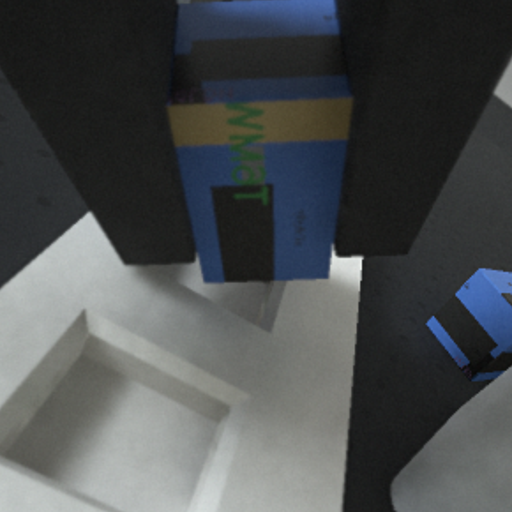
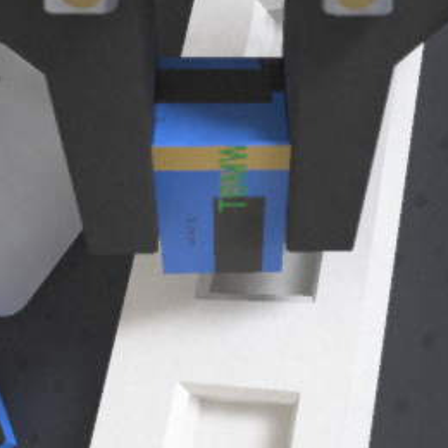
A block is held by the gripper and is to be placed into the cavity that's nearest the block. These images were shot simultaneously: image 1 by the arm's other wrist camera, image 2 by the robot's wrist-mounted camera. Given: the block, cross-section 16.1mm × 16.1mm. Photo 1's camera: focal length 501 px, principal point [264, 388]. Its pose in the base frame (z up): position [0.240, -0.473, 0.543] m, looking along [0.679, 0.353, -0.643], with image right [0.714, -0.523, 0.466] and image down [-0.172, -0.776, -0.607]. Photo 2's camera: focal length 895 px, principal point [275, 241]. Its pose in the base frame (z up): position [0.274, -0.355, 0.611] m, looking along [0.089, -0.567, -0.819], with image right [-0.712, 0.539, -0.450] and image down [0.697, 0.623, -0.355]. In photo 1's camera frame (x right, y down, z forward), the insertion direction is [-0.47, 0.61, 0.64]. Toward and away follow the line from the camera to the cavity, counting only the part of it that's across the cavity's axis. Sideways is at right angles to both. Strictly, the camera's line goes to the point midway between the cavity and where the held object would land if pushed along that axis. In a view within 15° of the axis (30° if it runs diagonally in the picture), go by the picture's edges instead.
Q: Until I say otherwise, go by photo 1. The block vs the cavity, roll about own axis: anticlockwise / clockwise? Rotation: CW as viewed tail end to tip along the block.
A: anticlockwise

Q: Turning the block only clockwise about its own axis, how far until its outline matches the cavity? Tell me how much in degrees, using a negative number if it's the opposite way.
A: 17.3

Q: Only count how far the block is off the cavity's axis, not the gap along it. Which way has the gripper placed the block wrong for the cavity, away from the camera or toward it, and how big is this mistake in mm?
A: Away from the camera, 1.4 mm.

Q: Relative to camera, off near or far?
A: Far

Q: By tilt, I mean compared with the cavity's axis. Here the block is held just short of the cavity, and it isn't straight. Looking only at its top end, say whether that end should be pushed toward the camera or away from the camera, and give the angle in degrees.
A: Away from the camera, 24.2°

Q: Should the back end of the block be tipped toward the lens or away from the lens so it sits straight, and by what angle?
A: Away from the lens, 24.2°

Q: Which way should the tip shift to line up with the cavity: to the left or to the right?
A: left

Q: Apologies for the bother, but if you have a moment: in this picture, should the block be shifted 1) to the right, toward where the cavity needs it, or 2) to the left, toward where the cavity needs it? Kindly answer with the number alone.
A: 2

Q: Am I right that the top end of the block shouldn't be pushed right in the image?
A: No

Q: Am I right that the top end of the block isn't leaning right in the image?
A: Yes
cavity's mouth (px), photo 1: [221, 259]
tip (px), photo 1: [264, 236]
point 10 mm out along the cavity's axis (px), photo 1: [254, 199]
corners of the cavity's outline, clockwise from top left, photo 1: [185, 204], [283, 262], [263, 322], [145, 255]
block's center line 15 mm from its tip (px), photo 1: [260, 137]
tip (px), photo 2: [222, 229]
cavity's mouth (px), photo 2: [264, 235]
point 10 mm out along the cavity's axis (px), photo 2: [230, 209]
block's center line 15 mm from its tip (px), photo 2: [221, 154]
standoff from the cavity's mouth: 5.7 mm
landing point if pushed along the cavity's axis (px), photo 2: [241, 244]
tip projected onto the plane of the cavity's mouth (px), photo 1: [245, 268]

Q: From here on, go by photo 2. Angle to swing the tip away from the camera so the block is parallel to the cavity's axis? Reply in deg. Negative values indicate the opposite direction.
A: -10.3

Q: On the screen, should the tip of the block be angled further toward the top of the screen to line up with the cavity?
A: Yes

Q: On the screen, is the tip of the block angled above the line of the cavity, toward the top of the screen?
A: No
